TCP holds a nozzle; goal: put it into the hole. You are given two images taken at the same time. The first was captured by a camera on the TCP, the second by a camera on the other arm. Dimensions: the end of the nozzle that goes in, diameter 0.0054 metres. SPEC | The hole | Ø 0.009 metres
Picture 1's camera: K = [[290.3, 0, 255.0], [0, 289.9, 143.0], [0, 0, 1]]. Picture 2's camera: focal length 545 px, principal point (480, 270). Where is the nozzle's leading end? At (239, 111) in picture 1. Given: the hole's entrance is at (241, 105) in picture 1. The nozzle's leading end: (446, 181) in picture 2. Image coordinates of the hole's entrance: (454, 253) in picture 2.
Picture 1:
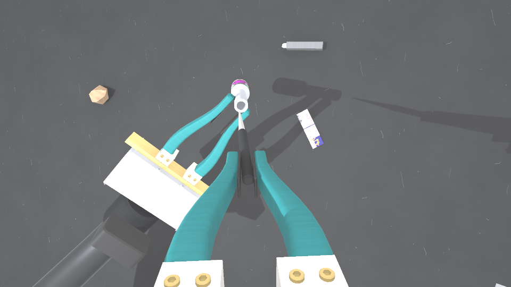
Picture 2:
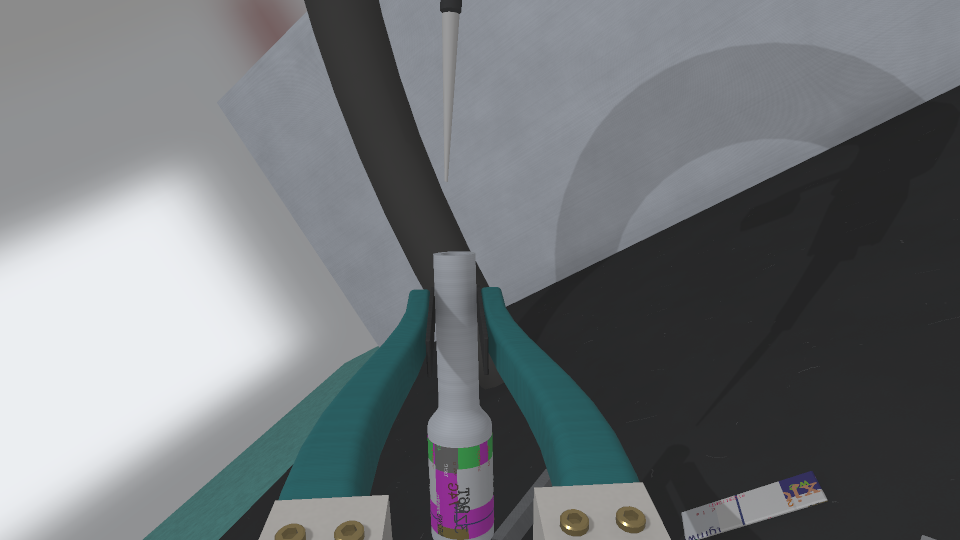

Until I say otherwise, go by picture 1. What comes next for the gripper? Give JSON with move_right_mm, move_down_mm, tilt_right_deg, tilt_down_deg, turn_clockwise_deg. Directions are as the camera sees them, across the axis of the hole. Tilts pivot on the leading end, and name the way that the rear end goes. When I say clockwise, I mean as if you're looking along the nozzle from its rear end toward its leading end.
{"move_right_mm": 1.9, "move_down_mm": 0.8, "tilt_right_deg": -2, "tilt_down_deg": -3, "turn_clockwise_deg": 0}
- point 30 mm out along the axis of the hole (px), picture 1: (241, 113)
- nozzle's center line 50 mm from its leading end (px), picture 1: (242, 131)
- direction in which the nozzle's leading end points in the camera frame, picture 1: [-0.09, -0.42, 0.90]
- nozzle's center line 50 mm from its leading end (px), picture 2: (450, 17)
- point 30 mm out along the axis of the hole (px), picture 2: (451, 160)
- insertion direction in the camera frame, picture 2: [0.02, 0.99, 0.13]
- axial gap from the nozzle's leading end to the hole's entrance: 23.4 mm
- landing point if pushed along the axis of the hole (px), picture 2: (448, 253)
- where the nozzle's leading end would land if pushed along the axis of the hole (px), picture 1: (239, 104)
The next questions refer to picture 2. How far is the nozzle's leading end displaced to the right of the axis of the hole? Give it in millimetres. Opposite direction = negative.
-1.9
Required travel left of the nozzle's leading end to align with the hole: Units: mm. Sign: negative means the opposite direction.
-1.9
